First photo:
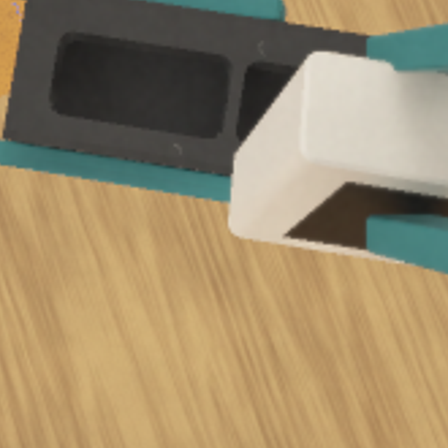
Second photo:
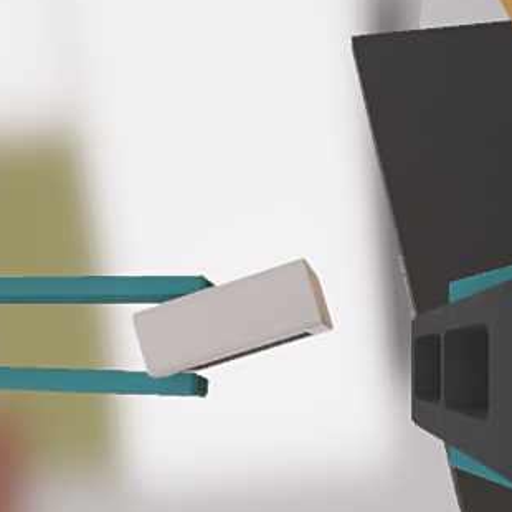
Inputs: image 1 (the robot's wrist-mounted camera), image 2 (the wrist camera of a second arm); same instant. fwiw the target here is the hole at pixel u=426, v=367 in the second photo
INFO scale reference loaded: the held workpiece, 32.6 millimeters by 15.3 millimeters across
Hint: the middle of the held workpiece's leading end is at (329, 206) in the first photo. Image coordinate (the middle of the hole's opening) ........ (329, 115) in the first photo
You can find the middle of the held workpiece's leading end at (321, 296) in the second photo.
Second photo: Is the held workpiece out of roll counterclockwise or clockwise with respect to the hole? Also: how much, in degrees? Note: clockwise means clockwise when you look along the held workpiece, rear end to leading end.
1 degree counterclockwise
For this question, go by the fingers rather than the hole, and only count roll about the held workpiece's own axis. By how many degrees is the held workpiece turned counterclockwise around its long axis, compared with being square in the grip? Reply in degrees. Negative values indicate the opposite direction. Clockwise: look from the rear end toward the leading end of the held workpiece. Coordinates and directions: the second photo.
-10
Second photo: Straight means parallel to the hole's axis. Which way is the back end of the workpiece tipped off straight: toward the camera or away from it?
The back end is tipped away from the camera.
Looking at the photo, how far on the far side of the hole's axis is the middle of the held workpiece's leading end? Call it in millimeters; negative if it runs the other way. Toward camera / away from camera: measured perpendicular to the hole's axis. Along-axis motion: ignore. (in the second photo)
-1.1
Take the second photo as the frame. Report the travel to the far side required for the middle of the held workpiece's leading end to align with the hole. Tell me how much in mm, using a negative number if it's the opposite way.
+1.1
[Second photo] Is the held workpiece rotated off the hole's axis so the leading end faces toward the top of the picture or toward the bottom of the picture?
Up
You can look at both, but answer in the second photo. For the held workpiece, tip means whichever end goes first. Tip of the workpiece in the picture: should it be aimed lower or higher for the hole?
lower
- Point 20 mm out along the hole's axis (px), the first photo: (349, 107)
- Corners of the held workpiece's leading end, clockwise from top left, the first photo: (237, 149), (424, 180), (422, 264), (229, 233)
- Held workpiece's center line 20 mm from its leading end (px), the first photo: (372, 171)
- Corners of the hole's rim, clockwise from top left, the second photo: (414, 336), (441, 331), (441, 406), (414, 397)
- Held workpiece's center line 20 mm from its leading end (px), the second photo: (242, 321)
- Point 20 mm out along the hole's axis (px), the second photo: (343, 367)
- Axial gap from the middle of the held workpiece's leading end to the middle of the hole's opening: 25.5 mm
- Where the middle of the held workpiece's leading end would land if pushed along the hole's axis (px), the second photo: (427, 296)
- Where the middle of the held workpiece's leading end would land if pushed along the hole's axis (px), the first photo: (306, 204)
